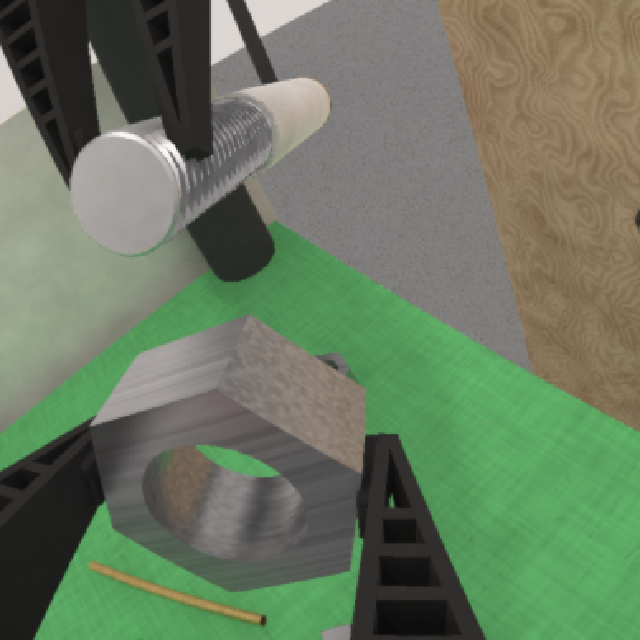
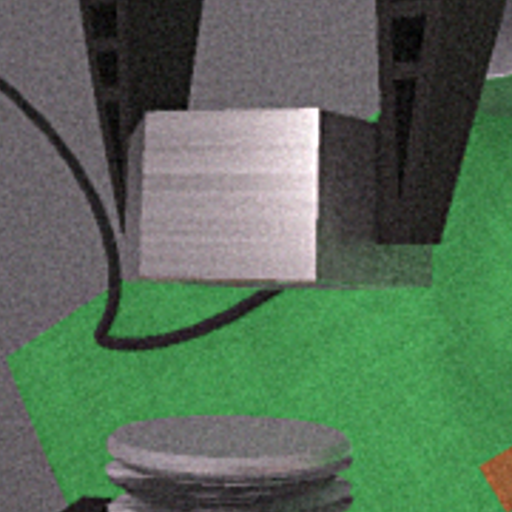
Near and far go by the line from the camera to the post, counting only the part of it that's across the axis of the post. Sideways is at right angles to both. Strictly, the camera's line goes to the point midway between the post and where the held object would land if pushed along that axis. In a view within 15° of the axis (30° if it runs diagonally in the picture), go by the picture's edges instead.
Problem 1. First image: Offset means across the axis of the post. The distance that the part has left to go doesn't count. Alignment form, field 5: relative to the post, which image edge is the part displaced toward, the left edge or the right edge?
Right edge

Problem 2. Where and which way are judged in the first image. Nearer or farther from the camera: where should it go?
nearer

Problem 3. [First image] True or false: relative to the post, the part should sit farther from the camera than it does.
False

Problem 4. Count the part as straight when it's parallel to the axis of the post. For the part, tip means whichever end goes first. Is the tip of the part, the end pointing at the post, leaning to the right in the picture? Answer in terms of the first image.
No

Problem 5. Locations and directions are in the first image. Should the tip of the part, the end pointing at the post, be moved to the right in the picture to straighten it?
Yes

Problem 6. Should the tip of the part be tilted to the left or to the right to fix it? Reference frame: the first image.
The tip should be tilted to the right.
